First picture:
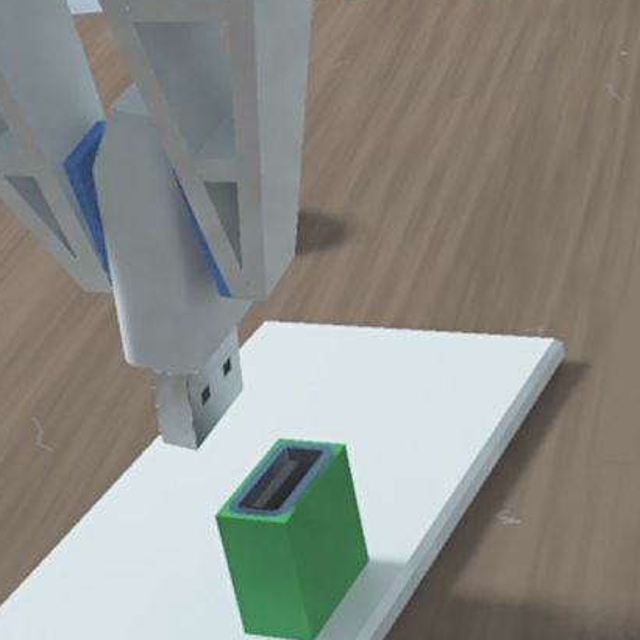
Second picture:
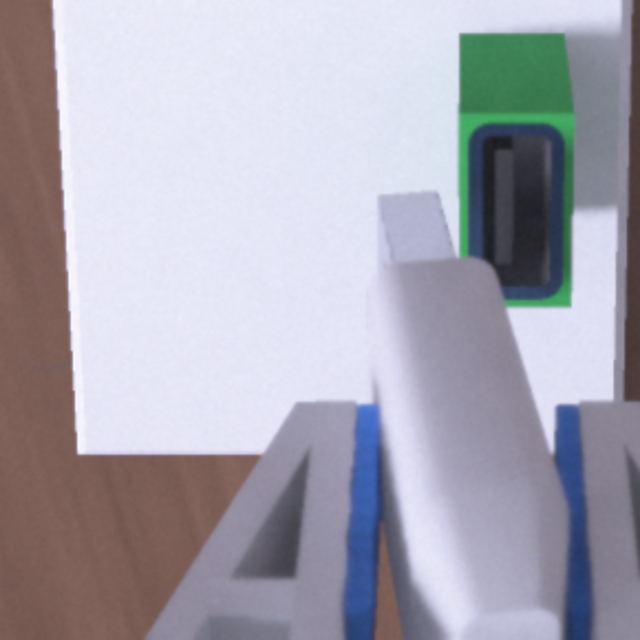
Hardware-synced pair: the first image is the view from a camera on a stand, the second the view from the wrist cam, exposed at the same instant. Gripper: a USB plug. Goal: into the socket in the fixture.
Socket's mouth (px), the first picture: (281, 478)
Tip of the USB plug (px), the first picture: (204, 416)
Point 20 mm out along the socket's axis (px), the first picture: (246, 324)
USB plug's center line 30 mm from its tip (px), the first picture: (171, 190)
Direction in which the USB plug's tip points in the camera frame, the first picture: [0.01, 0.78, 0.62]
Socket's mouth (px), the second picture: (515, 212)
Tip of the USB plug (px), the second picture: (407, 261)
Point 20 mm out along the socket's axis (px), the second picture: (522, 345)
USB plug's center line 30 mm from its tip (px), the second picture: (473, 538)
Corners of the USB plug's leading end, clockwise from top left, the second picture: (376, 193), (438, 188), (437, 328), (377, 333)
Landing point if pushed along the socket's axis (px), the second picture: (410, 214)
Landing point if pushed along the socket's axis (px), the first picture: (218, 473)

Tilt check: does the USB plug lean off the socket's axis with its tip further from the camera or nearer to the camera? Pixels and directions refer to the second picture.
Nearer

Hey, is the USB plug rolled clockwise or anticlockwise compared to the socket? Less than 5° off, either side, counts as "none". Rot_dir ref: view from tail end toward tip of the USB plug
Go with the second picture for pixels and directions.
none

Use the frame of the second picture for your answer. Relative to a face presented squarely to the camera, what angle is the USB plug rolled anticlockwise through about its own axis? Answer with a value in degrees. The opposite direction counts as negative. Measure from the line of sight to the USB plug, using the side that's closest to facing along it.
-11

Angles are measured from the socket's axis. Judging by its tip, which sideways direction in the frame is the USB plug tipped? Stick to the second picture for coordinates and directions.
Left

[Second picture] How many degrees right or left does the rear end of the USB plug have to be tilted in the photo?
9° left.

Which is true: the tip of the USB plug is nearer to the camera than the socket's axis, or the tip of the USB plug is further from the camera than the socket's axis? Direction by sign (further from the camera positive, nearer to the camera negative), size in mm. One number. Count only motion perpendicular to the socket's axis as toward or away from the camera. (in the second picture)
0.2

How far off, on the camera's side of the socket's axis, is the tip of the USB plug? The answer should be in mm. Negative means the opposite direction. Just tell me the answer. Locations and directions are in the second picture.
-0.2

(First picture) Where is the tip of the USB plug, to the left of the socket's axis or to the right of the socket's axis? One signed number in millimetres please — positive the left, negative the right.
6.9

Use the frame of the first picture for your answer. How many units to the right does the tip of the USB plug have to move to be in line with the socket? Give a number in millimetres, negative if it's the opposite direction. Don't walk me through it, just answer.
6.9
